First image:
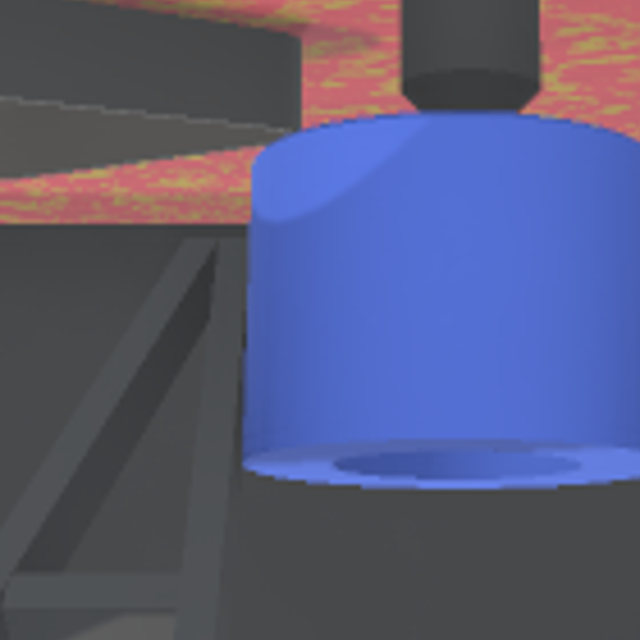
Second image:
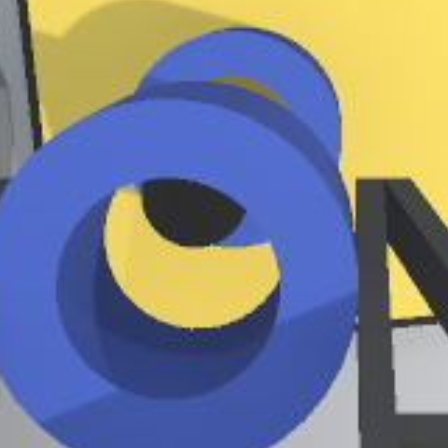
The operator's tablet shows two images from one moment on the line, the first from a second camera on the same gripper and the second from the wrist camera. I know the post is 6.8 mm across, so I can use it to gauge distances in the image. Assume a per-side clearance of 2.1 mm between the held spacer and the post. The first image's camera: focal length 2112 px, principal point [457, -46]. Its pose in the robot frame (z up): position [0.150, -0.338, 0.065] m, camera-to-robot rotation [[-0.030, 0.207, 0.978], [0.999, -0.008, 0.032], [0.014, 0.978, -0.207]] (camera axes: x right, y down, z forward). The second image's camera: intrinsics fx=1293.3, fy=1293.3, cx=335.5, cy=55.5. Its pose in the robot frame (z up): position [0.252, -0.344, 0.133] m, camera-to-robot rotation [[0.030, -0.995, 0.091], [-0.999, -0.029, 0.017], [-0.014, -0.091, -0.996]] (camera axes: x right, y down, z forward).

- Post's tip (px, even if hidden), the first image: [470, 120]
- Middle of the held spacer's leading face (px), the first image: [457, 164]
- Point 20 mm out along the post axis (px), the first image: [471, 554]
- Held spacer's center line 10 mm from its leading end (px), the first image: [457, 381]
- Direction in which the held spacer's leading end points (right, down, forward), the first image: [0.00, -0.94, 0.34]
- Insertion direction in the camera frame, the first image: [0.00, -0.94, 0.34]
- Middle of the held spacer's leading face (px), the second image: [197, 237]
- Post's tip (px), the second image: [191, 198]
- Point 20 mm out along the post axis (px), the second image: [144, 266]
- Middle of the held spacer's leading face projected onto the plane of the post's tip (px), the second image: [201, 228]
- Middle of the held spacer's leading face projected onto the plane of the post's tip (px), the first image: [457, 109]
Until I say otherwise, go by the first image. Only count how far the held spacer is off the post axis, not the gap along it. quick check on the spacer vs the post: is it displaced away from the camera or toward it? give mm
toward the camera, 2 mm
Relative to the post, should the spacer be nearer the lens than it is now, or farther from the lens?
Farther
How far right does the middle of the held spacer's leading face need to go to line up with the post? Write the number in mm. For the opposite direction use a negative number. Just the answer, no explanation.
+1
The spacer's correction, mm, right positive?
1 mm
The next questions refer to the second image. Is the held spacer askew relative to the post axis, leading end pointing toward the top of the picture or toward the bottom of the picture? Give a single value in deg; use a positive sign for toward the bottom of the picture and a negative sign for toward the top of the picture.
0
